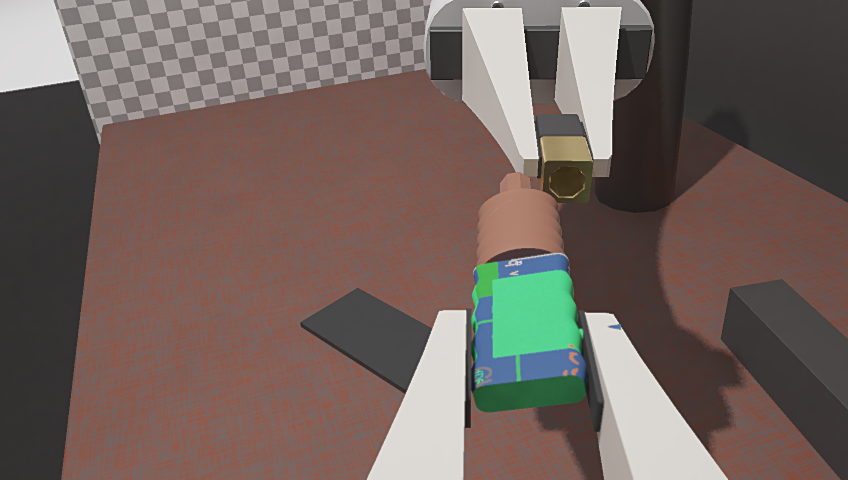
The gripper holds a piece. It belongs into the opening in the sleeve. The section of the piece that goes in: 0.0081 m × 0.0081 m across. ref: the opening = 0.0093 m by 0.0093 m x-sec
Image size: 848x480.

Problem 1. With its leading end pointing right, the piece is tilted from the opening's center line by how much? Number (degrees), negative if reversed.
+1
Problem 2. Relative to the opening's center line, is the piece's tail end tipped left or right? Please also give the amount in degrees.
1 deg left
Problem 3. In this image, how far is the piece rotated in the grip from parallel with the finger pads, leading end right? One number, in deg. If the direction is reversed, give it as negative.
+1
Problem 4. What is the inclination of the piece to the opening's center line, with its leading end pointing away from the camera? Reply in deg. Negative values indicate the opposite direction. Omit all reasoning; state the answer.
+1
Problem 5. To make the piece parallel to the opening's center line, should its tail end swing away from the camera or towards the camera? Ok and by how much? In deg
1 deg away
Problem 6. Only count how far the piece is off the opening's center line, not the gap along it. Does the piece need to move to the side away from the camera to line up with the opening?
Yes
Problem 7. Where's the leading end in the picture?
(515,185)
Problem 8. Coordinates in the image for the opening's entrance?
(567,182)
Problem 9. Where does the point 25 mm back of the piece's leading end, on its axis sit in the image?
(518,233)
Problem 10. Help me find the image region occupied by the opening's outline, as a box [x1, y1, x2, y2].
[550, 167, 584, 196]
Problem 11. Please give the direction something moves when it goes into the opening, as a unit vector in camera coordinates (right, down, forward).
[0.06, -0.53, 0.84]
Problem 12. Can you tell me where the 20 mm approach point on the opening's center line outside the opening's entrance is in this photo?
(575,218)
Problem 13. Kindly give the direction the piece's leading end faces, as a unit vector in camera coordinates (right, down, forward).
[0.08, -0.52, 0.85]
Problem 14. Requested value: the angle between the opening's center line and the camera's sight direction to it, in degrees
28
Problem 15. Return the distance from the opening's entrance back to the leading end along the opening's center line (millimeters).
7.8
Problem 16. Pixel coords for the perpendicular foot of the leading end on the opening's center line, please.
(570,195)
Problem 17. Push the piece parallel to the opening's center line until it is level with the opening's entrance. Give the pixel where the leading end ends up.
(514,172)
